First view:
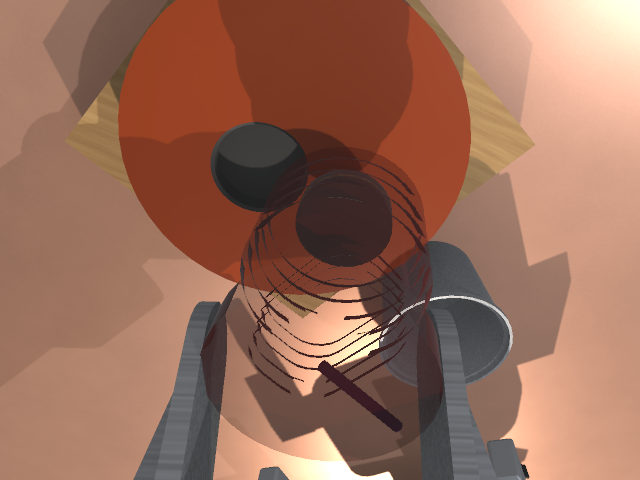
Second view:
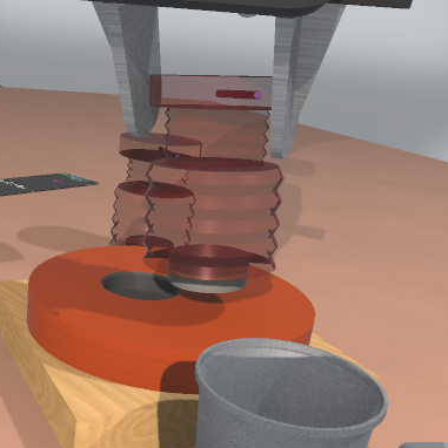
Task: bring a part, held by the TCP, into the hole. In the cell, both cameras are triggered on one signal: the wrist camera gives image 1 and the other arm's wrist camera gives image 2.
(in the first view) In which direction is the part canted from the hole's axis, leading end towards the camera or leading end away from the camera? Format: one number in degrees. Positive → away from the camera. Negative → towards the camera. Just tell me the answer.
0.8

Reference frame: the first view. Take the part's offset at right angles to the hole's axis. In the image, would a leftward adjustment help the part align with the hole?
Yes

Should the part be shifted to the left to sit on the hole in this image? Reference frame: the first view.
Yes

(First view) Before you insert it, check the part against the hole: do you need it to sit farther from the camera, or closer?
Closer
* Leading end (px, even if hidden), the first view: [345, 210]
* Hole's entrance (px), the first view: [259, 169]
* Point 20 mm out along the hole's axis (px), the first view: [249, 200]
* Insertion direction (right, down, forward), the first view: [0.03, -0.55, 0.83]
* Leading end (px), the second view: [207, 281]
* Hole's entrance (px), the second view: [141, 285]
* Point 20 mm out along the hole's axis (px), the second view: [147, 234]
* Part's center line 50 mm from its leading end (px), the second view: [216, 134]
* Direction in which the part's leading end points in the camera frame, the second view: [-0.02, 0.95, 0.31]
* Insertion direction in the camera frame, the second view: [-0.09, 0.93, 0.36]
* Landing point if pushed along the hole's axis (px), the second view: [203, 308]
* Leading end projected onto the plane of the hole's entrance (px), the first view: [345, 194]
